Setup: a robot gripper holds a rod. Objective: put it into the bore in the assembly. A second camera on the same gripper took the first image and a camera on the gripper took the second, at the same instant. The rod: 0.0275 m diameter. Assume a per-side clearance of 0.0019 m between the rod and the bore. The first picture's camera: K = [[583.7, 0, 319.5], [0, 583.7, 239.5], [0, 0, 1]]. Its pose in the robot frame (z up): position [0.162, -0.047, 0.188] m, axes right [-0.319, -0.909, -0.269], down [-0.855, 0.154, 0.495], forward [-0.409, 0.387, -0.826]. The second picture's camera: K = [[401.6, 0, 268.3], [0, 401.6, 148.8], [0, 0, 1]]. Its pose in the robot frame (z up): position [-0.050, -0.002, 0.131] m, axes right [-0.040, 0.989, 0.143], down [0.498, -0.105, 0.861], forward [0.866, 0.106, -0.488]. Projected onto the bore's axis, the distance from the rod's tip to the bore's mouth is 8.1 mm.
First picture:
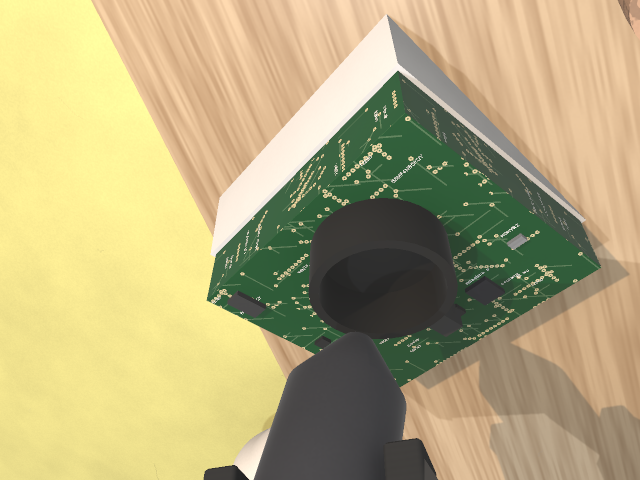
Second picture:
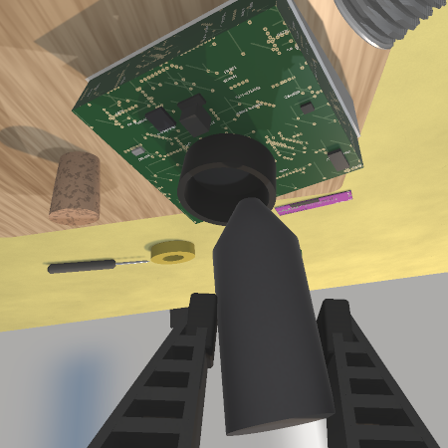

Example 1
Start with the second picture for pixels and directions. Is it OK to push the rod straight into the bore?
No. Swing the rod's tail end 10.6° to the left and 7.3° nearer to the camera, pivoting on its leading end. Move the rod 8.1 mm to the left and 7.2 mm further from the camera. Then push it straight in.
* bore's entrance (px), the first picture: [382, 293]
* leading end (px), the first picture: [358, 343]
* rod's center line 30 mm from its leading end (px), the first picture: [332, 451]
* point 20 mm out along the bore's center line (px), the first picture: [388, 362]
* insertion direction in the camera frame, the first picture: [0.01, -0.69, 0.73]
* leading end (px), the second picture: [249, 203]
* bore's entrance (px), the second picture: [226, 197]
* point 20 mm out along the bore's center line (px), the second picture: [221, 243]
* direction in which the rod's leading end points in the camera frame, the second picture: [-0.16, -0.78, 0.61]
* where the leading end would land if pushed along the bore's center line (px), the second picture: [250, 186]
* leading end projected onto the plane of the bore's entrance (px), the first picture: [357, 317]
